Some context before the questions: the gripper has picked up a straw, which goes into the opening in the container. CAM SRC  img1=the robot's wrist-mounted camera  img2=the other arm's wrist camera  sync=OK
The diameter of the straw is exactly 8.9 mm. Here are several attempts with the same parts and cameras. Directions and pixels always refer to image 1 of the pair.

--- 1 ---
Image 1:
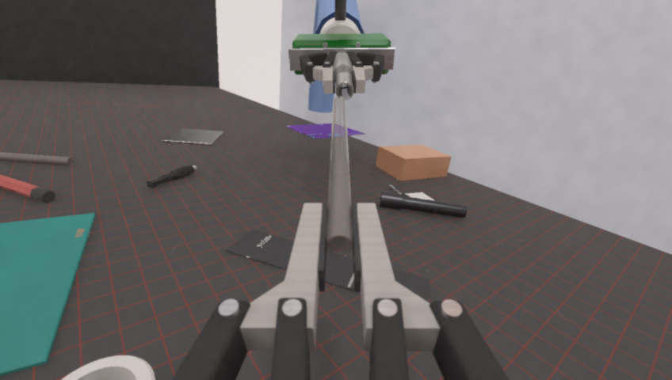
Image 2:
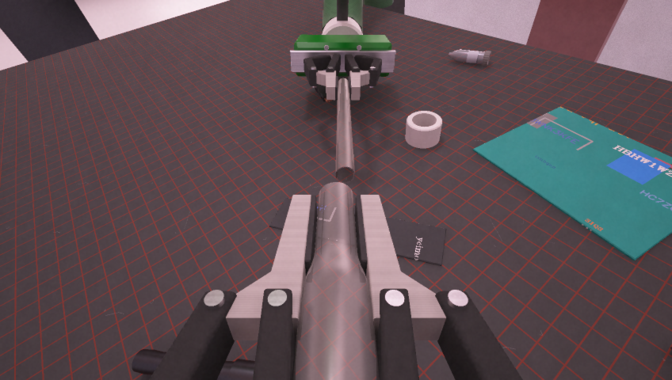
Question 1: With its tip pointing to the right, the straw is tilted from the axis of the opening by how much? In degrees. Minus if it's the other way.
1
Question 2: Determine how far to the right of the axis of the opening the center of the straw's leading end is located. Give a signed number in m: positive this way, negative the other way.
-0.004
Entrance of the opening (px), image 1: x=344, y=91
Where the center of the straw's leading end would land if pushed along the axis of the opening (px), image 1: x=339, y=94
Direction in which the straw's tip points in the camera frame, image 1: [0.01, -0.56, 0.83]

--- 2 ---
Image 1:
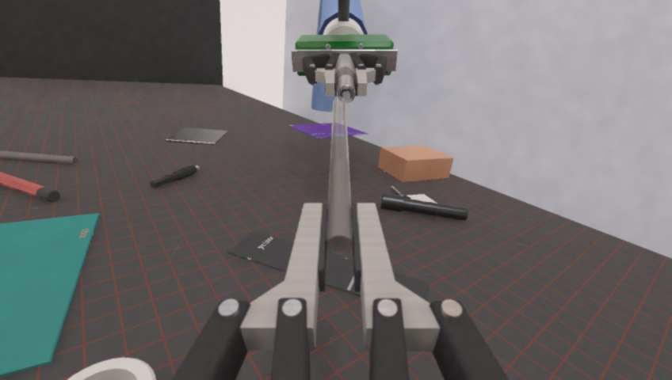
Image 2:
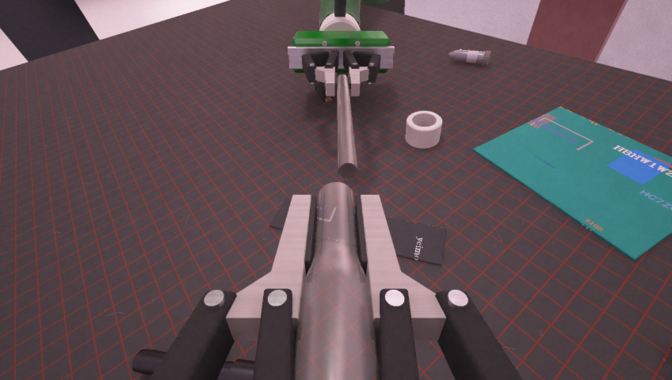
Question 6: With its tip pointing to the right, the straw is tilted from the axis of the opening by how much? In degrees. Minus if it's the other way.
0
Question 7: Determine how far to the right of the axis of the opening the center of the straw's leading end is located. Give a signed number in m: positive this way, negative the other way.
-0.005
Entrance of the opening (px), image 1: x=346, y=94
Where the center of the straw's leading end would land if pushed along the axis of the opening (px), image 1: x=339, y=94
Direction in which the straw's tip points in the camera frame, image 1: [0.01, -0.56, 0.83]
